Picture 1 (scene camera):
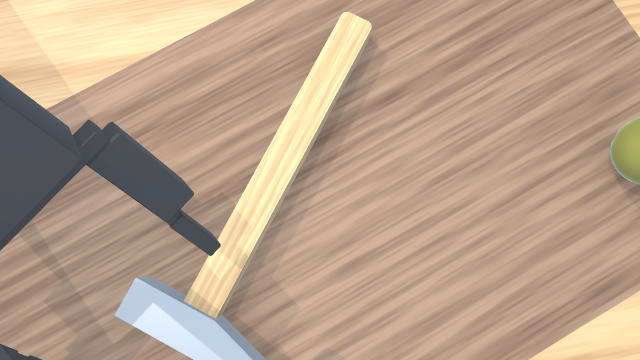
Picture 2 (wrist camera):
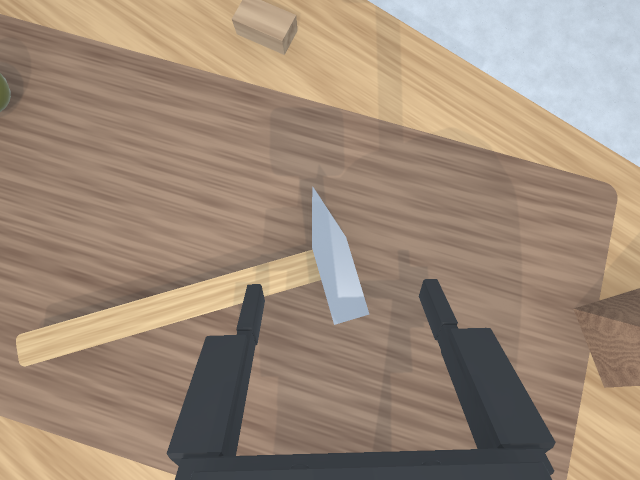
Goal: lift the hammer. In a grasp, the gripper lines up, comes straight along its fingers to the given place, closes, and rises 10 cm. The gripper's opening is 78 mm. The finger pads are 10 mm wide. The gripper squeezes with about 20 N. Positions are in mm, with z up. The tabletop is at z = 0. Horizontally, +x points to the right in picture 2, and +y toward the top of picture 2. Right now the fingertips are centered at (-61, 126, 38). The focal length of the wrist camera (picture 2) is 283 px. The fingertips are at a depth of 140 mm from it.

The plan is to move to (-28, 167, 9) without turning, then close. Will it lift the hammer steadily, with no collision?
No

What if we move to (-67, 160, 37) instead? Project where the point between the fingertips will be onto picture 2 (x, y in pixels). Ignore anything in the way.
(330, 223)
